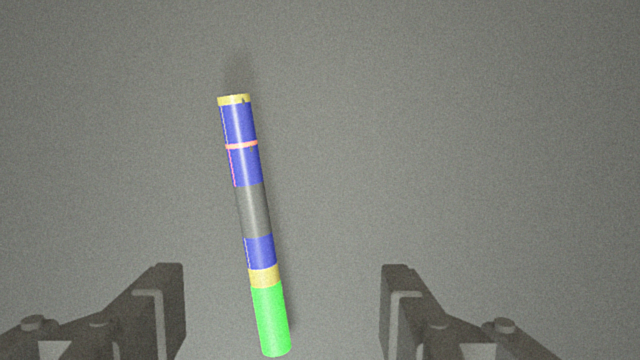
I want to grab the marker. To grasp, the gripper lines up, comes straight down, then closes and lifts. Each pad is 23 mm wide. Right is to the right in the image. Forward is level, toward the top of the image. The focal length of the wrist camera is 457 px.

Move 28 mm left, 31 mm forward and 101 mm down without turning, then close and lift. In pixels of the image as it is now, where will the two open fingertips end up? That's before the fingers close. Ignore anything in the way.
(182, 155) and (301, 156)

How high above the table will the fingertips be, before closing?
6 mm

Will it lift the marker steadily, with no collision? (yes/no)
yes

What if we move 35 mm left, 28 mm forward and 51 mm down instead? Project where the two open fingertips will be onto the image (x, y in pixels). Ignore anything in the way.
(130, 181) and (279, 182)

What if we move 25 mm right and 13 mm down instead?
(269, 283) and (447, 284)

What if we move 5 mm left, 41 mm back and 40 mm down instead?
(204, 347) and (351, 348)

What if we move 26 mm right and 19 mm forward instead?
(265, 242) and (464, 243)

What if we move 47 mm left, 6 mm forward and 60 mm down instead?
(115, 225) and (255, 226)

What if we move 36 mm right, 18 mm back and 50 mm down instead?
(304, 285) and (446, 286)

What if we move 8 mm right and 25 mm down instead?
(225, 269) and (391, 270)
